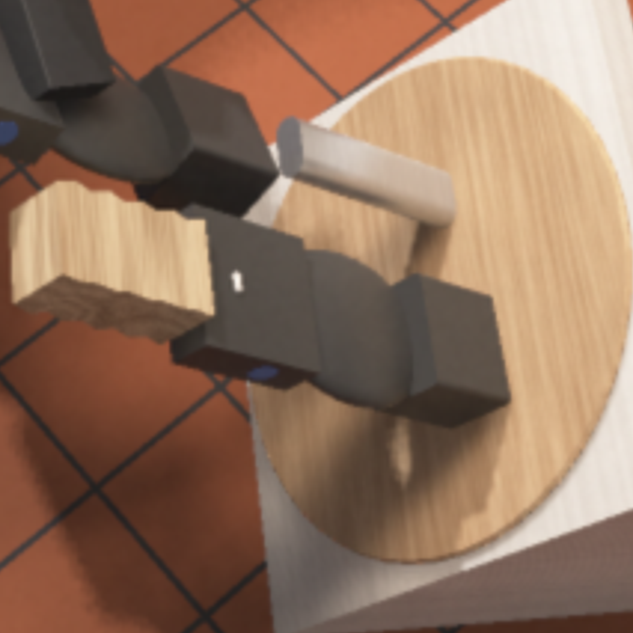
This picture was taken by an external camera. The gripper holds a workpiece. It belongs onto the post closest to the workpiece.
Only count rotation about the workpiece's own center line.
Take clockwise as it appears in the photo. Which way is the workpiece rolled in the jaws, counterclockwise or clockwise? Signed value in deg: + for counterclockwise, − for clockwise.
19
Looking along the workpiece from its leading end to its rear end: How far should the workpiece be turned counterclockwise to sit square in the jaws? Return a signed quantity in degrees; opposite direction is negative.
19
